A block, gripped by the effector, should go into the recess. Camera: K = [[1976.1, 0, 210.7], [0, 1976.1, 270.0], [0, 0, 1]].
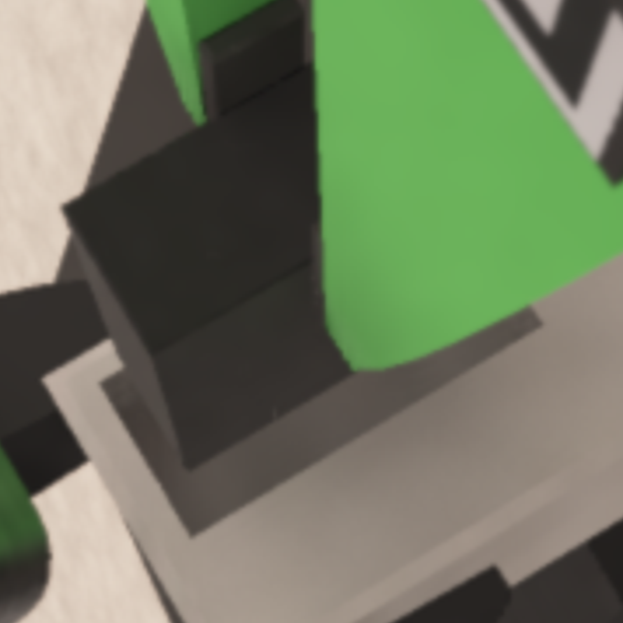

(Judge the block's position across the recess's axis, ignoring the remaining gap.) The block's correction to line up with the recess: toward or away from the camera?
Toward
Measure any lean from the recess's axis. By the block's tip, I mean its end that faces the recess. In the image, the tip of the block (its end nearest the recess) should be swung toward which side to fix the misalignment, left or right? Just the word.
right
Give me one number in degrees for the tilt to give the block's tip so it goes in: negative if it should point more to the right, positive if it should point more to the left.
-2.4°
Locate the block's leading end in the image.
(309, 321)
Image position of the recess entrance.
(319, 354)
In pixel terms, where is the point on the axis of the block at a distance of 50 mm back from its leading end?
(311, 162)
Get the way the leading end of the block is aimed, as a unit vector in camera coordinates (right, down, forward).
[0.05, 0.28, 0.96]
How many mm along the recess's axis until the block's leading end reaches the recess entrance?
Hard to tell from nearly end-on: about 0 to 15 mm. A look from the side would settle it.
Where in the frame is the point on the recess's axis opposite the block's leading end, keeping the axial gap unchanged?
(318, 346)
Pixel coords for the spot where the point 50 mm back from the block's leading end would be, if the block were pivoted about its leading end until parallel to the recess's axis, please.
(283, 154)
